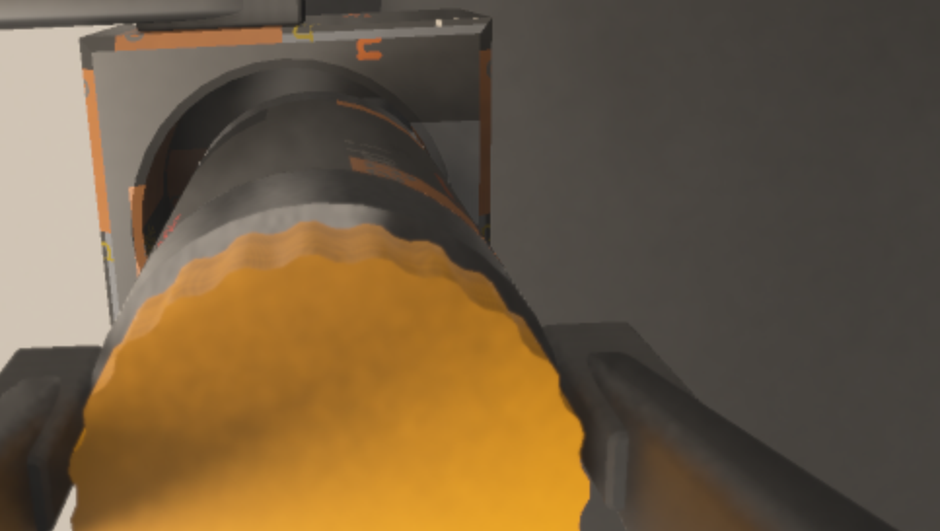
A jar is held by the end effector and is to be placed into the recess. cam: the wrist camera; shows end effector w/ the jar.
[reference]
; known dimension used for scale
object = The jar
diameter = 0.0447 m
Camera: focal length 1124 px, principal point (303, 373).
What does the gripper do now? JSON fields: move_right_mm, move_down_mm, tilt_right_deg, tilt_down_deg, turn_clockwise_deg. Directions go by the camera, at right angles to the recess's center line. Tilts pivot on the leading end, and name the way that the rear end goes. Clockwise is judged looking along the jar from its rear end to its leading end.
{"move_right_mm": -4.1, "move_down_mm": 0.9, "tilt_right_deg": 0, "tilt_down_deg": 0, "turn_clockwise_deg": 0}

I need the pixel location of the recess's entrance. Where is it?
(292, 225)

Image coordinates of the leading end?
(316, 221)

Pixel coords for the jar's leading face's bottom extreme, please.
(315, 332)

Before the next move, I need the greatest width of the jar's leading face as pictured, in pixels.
234 px

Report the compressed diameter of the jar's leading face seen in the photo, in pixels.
229 px

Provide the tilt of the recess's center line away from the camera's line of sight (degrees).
12°

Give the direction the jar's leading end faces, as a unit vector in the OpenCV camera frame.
[0.00, -0.34, 0.94]

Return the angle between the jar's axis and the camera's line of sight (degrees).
12°

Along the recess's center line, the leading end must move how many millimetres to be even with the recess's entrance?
Unclear from nearly end-on: roughly 0 to 14 mm. A side view would settle it.

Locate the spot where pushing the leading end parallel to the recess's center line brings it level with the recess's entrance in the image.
(316, 220)
